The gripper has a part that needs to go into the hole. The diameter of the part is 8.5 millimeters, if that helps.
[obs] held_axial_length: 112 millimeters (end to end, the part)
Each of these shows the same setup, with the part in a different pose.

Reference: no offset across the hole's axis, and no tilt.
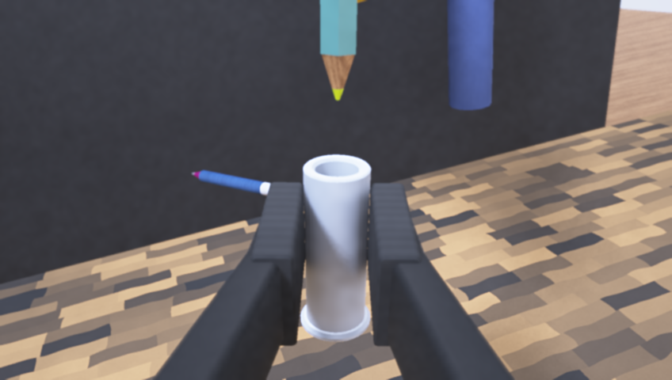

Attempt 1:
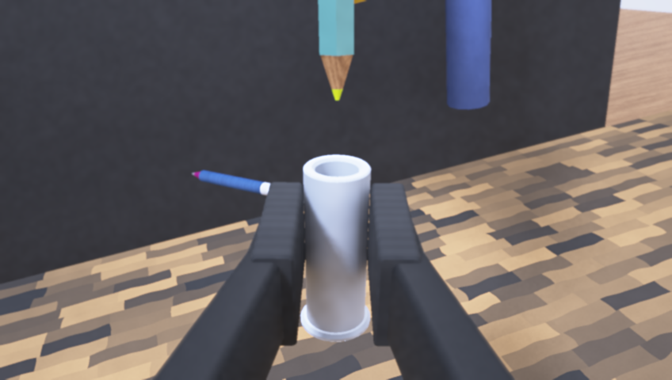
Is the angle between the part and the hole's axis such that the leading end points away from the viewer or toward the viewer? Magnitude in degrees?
3.3° toward

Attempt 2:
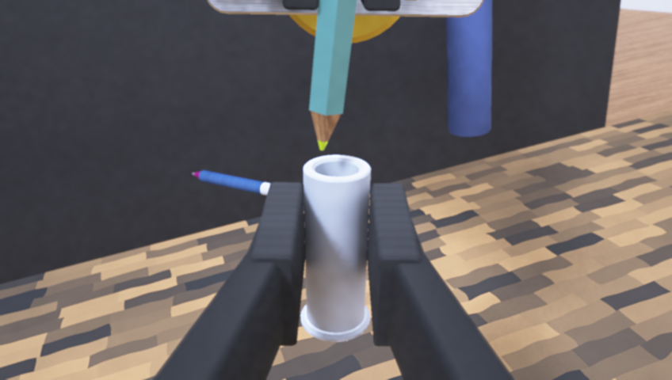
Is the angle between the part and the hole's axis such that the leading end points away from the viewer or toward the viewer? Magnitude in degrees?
5.6° away

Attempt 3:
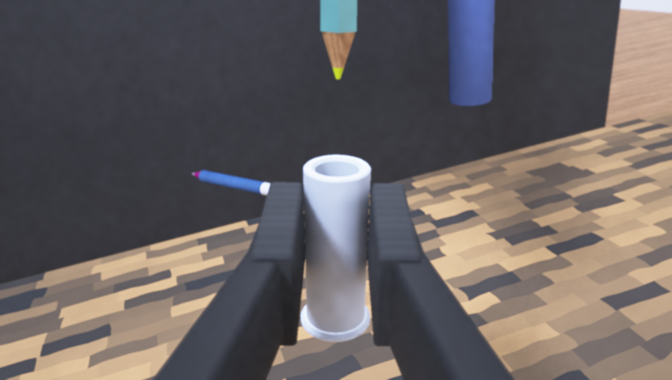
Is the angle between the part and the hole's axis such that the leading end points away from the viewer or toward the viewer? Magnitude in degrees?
0.0°

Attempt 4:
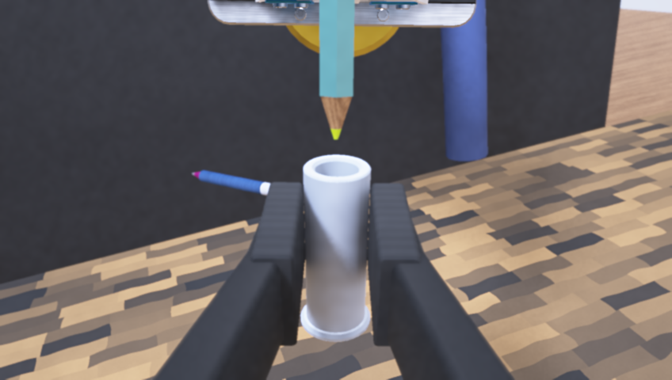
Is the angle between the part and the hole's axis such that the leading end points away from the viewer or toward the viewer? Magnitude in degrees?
6.2° toward

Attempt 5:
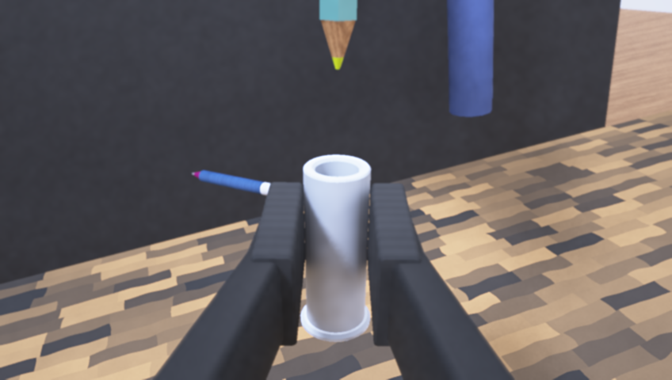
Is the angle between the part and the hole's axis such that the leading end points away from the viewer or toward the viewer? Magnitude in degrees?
0.4° away

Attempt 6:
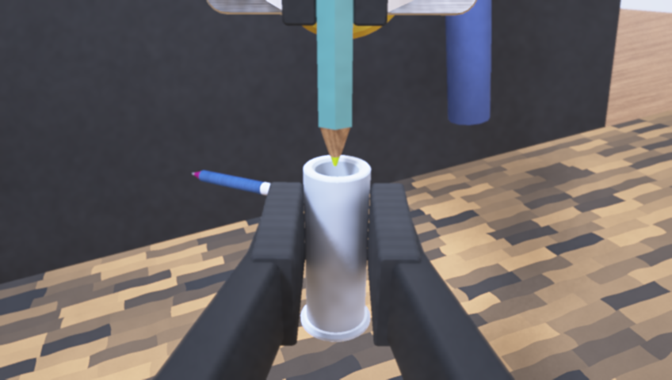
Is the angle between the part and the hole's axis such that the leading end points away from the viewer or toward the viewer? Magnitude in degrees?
0.3° toward

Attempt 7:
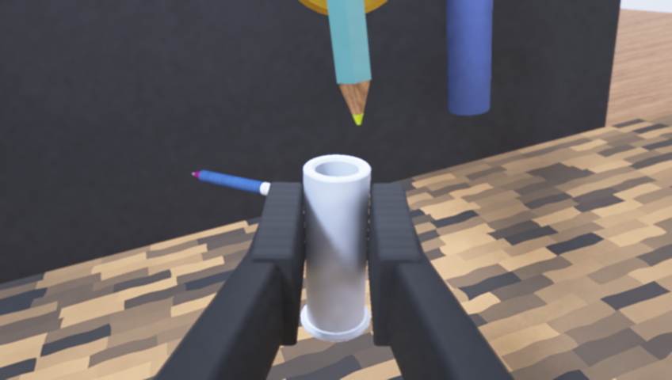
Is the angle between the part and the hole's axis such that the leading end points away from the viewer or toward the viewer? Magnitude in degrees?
0.2° toward
